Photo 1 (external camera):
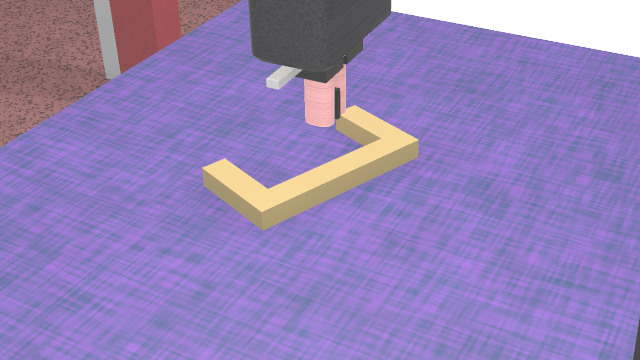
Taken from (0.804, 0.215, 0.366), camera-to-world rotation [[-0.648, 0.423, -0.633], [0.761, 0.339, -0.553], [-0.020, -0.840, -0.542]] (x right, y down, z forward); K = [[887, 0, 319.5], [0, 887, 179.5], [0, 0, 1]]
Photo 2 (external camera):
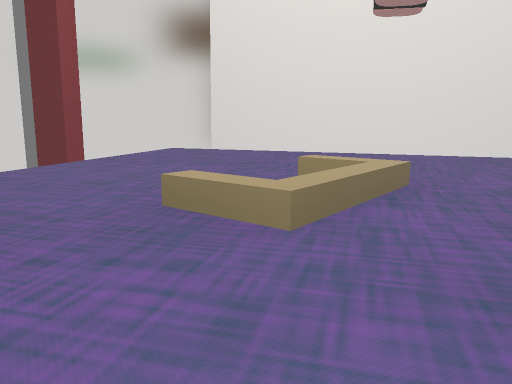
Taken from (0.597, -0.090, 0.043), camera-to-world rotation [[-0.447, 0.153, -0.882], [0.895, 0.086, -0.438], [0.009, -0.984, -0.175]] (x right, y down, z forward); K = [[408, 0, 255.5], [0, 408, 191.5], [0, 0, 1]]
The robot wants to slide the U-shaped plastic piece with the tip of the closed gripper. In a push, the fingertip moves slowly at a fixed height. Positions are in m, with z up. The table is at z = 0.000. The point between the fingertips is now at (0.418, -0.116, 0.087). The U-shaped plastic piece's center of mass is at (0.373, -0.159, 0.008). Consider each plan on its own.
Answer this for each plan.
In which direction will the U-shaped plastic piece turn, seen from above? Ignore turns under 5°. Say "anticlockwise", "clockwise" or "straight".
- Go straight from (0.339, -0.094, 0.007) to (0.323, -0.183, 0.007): anticlockwise
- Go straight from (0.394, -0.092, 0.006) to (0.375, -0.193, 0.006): clockwise
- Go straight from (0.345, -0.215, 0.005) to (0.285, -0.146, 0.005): clockwise
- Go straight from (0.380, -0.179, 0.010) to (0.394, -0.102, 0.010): anticlockwise
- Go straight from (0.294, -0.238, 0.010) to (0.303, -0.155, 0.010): clockwise
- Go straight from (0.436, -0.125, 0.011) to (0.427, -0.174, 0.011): clockwise
